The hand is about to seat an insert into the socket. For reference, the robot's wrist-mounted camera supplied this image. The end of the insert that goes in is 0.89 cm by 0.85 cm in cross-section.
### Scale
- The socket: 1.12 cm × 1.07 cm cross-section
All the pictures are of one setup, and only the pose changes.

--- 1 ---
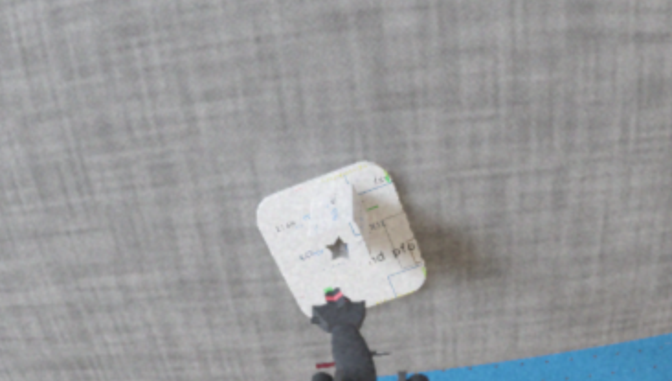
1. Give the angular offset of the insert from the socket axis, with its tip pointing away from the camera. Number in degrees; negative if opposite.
+4

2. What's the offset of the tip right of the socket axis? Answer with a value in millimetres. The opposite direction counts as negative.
-1.8

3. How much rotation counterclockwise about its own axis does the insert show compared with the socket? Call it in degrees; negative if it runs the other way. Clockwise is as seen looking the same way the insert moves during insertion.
-21

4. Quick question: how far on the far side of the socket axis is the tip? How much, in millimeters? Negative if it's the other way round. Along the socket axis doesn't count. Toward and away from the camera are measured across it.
-0.1
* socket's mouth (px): (339, 249)
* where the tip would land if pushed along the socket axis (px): (334, 249)

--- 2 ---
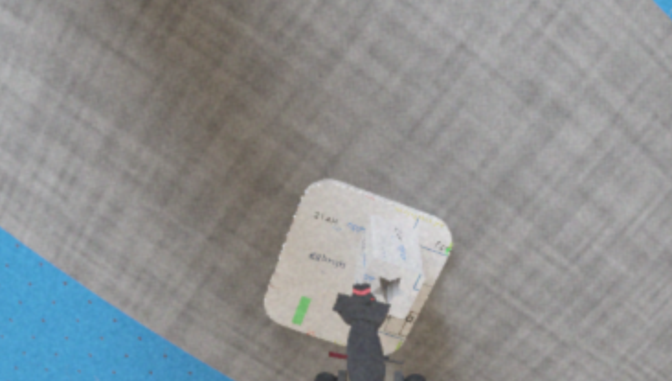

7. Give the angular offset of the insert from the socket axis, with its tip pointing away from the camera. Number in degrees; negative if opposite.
-1

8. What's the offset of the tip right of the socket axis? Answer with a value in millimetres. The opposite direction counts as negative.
-8.8

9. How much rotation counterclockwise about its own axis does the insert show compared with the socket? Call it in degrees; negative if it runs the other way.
+6

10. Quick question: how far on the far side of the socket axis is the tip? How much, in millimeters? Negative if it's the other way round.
-1.3
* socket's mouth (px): (389, 289)
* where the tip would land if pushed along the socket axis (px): (361, 286)

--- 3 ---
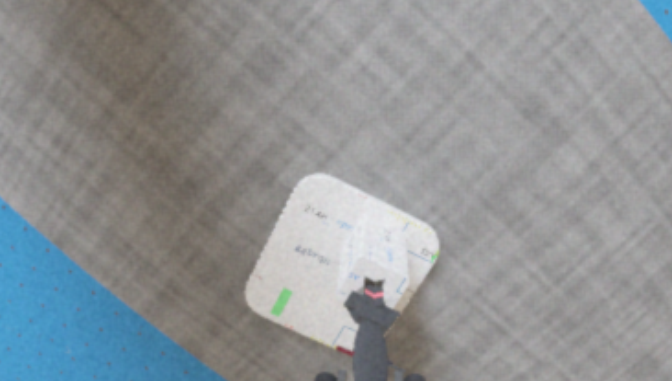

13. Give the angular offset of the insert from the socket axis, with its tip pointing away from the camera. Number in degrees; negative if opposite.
0

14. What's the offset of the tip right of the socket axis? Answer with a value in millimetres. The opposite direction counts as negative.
+0.1

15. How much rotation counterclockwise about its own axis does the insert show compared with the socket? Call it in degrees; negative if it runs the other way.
0

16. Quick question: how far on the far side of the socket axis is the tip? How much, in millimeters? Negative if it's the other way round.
0.0
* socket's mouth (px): (372, 289)
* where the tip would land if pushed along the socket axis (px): (372, 289)

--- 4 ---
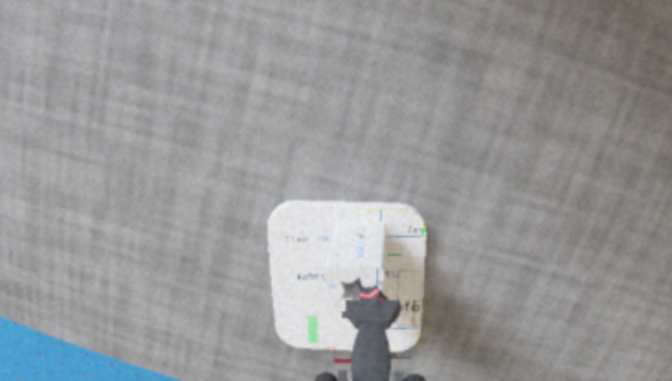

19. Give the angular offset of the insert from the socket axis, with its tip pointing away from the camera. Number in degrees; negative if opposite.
+1

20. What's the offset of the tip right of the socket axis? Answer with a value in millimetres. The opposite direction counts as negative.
+5.9

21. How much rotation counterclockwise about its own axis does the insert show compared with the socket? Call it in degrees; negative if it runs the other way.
0

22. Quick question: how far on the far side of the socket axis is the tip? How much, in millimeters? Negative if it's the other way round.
-1.4
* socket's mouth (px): (354, 291)
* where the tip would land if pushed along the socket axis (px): (373, 289)

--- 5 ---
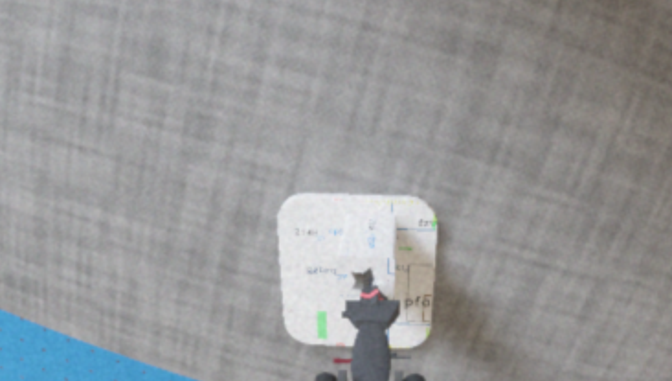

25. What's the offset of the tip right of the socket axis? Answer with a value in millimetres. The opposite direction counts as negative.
+2.7

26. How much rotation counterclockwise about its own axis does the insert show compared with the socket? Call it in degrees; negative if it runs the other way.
0

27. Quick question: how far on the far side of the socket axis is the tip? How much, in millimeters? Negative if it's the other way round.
+2.3
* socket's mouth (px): (365, 281)
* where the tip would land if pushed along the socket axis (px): (373, 288)

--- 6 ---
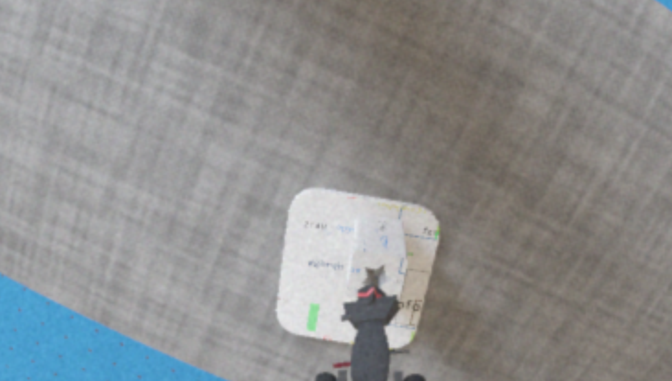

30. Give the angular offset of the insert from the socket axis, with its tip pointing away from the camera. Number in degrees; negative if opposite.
-3

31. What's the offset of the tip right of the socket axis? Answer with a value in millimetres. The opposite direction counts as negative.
-1.6

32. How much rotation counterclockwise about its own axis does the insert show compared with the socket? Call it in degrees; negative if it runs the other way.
+21

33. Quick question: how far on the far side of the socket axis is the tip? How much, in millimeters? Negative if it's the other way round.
-2.0
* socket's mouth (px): (376, 277)
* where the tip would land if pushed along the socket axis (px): (371, 272)
